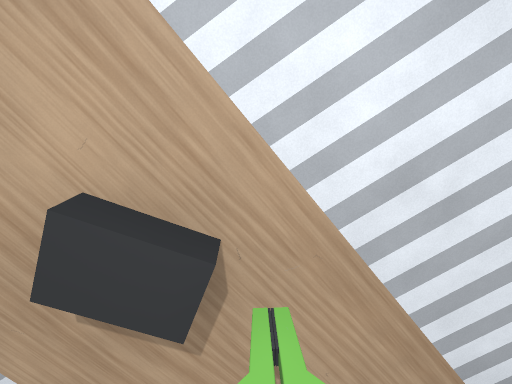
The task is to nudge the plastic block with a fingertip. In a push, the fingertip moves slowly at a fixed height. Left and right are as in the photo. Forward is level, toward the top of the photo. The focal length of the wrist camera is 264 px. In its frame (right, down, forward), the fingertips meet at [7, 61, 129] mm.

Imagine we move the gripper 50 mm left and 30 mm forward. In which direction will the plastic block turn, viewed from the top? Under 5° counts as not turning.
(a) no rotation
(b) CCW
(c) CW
b

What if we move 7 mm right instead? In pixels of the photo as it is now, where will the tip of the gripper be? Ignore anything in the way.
[284, 315]

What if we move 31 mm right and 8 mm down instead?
[328, 303]
